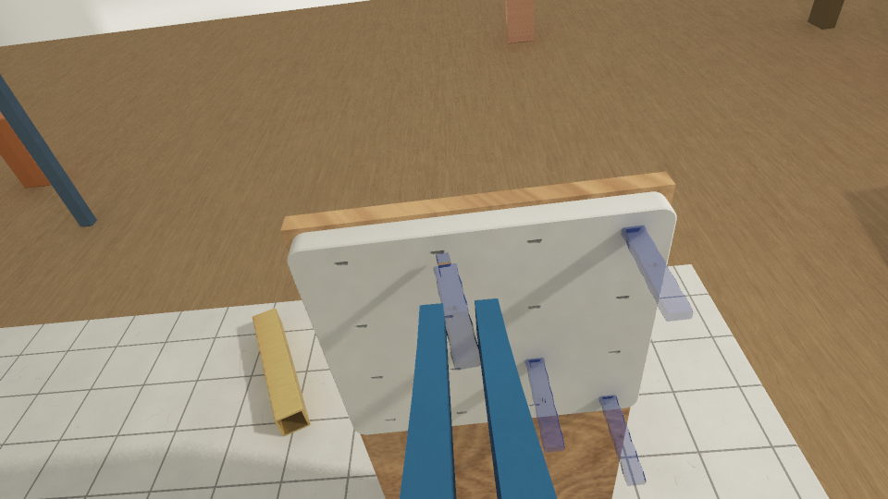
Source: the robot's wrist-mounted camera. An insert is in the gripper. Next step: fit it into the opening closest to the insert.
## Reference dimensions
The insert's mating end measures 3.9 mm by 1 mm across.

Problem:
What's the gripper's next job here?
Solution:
Tilt the insert's rear end 6 degrees left, pivoting on its tip. Move the insert 1.4 mm left and 0.7 mm away from the camera. Then guide it straight in.

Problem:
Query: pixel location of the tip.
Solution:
[442, 254]

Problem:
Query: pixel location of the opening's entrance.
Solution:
[437, 252]

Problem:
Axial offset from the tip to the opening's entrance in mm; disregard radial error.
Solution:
1.7 mm

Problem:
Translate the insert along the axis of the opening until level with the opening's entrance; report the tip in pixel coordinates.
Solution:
[441, 250]
